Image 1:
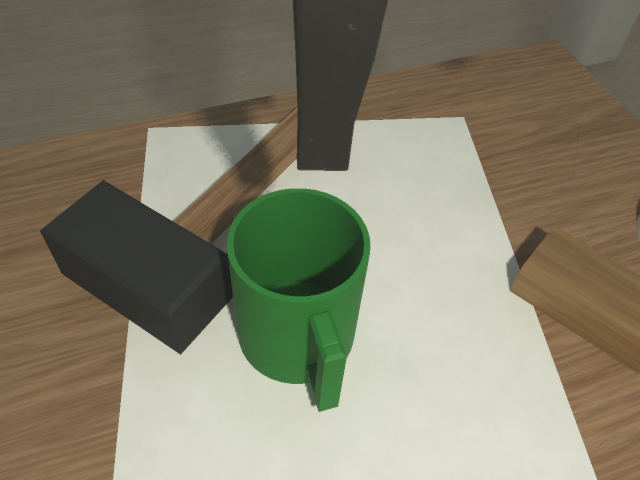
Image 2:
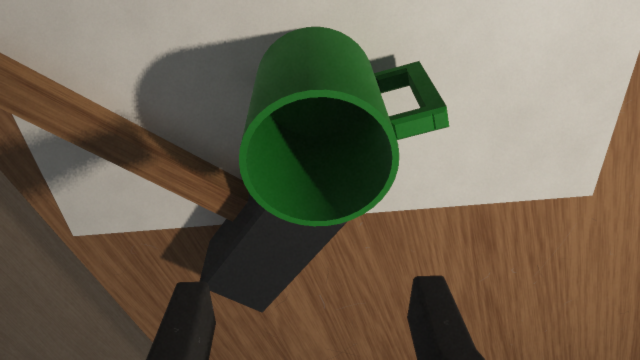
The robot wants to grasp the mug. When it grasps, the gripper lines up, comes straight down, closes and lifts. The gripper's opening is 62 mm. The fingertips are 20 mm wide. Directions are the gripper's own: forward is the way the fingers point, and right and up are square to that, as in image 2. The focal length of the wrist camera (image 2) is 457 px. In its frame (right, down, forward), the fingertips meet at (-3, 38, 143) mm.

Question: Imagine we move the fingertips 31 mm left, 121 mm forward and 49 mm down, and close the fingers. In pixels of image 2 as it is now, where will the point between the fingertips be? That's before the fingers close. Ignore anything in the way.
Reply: (256, 199)

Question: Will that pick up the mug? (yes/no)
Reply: no

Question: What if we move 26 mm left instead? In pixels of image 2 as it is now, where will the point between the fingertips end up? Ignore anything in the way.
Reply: (227, 303)

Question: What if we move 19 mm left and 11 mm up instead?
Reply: (249, 277)
